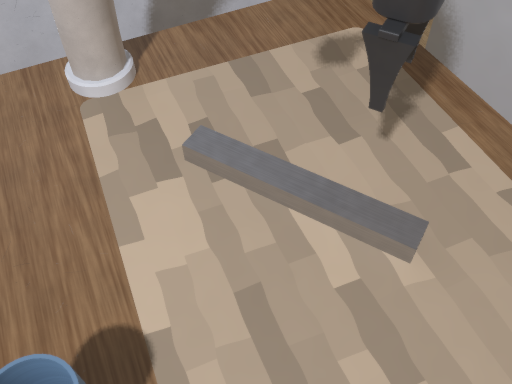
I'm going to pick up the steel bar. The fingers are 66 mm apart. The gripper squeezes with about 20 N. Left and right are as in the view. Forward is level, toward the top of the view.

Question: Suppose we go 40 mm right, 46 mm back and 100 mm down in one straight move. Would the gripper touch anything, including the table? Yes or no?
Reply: No
